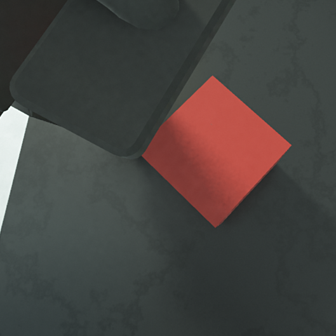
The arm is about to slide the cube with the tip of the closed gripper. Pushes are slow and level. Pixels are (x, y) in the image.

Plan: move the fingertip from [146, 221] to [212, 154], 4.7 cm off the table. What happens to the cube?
It slides along with almost no turn.
